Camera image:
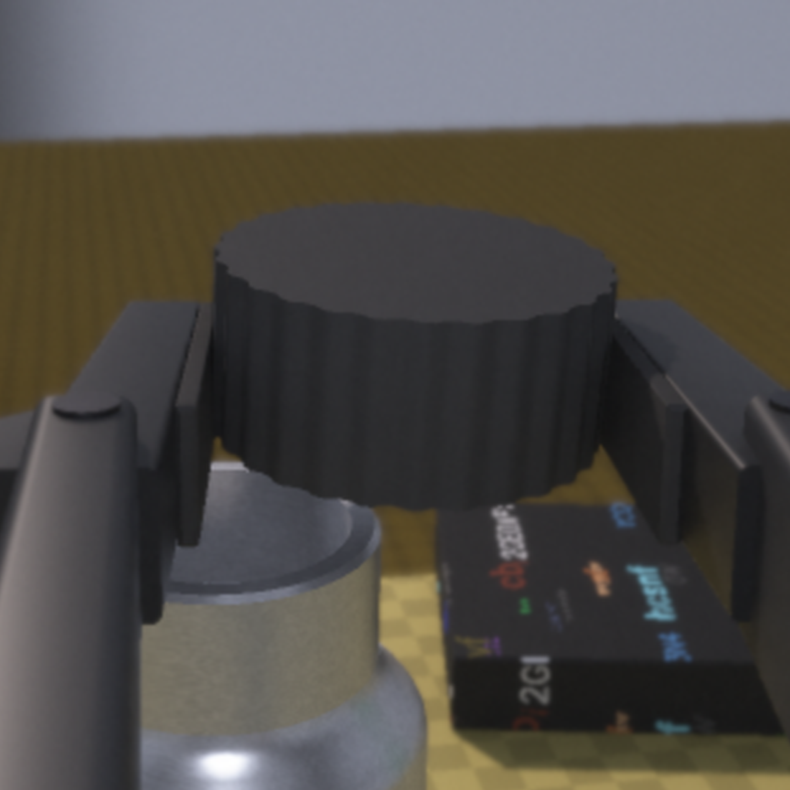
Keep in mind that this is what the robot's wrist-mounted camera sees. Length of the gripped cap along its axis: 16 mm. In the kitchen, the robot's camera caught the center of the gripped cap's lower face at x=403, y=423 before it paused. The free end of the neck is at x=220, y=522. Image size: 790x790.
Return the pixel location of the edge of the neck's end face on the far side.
x=228, y=461

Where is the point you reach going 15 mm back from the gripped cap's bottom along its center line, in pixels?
x=414, y=264

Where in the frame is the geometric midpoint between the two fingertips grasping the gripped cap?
x=400, y=357

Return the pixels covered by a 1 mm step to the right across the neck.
11.2

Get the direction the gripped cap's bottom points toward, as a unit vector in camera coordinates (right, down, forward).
[-0.05, 0.95, 0.30]

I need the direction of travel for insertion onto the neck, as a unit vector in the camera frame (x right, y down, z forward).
[0.00, 0.96, 0.27]

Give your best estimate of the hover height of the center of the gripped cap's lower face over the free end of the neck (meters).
0.0082 m

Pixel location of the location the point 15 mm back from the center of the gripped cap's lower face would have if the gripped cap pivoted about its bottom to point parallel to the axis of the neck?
x=406, y=262

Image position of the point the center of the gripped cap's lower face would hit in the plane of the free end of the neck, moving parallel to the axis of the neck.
x=401, y=507

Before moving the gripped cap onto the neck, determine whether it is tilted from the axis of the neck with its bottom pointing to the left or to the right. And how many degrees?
left, 3 degrees

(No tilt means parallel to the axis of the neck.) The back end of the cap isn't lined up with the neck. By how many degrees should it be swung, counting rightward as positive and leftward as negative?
-3°

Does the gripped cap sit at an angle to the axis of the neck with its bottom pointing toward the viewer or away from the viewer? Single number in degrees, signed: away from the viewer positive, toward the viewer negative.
2

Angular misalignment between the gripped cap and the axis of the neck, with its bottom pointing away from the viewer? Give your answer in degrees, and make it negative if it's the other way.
2

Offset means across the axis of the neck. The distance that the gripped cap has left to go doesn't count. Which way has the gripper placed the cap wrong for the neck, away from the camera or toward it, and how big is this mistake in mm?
Away from the camera, 3.1 mm.

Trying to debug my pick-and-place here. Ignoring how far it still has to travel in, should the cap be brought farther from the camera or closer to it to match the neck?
Closer
